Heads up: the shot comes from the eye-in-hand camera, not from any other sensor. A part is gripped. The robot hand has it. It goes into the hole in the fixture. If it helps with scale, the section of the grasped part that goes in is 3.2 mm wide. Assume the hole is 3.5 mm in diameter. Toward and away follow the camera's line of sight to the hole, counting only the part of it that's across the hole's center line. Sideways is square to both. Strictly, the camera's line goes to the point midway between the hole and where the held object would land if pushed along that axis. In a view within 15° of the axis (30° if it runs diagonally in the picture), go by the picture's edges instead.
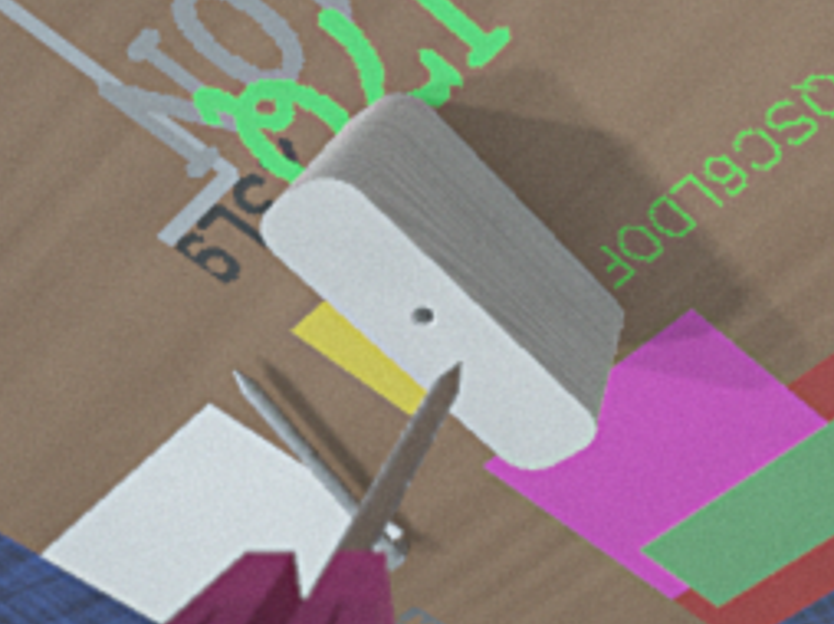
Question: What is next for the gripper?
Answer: Tilt the part's rear end 4° right and 8° to the far side, pivoting on its tip. Move the part 7 mm left and 30 mm to the far side. Then guide it straight in.
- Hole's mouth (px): [423, 317]
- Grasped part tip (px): [460, 362]
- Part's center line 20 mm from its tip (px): [388, 489]
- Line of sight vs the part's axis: 39°
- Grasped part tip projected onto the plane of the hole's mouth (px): [536, 196]
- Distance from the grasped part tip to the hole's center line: 31 mm
